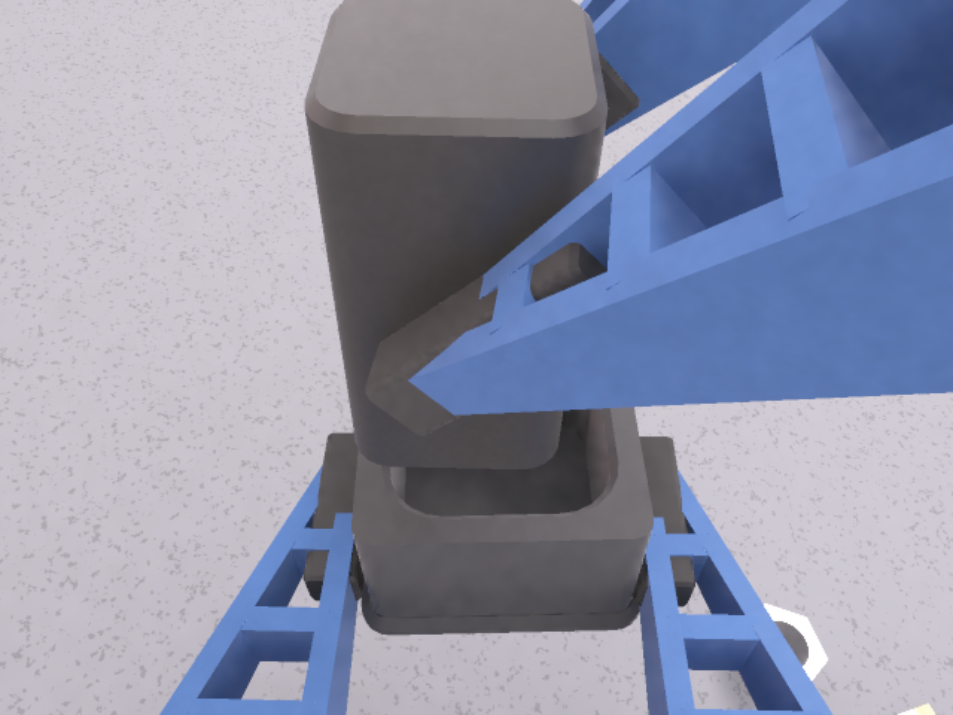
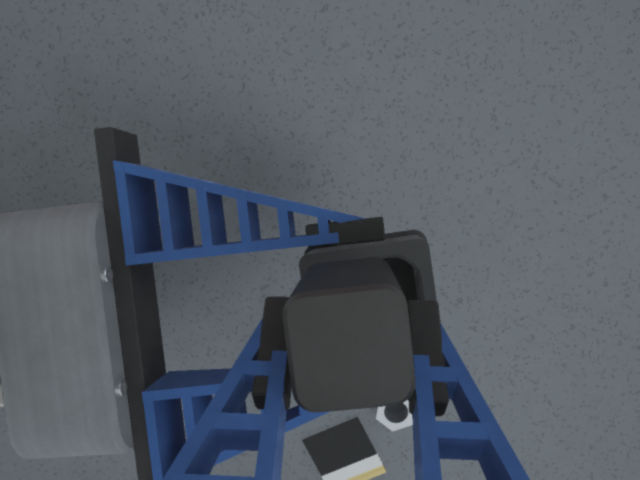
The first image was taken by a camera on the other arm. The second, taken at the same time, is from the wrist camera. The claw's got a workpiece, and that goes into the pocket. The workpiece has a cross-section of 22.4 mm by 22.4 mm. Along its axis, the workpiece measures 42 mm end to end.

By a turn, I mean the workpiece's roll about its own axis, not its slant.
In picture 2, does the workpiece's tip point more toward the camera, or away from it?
Away
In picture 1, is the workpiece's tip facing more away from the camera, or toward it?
Away
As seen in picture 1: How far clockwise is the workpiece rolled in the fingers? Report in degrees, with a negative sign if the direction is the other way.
-8
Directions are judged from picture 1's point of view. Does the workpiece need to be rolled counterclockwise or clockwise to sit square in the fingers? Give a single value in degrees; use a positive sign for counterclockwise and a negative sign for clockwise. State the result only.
-8
